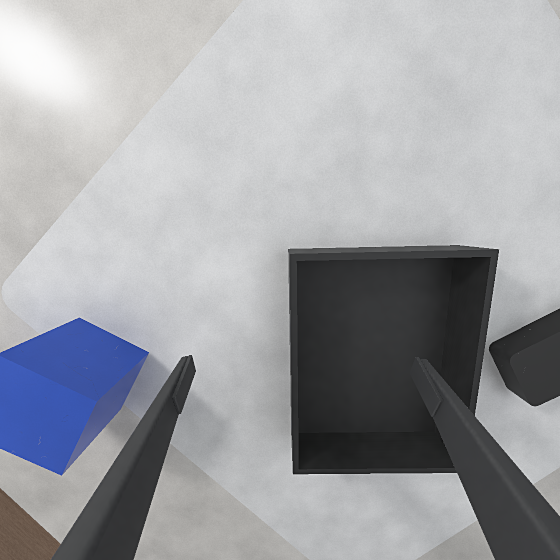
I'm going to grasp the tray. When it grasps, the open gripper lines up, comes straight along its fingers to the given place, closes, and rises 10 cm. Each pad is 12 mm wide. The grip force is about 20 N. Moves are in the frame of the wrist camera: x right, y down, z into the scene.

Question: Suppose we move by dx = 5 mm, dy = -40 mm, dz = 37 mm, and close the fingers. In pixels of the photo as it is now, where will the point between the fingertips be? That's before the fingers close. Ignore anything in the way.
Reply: (305, 280)

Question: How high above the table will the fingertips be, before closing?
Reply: 17 mm

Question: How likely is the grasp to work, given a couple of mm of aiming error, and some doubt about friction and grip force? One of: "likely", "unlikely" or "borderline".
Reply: likely
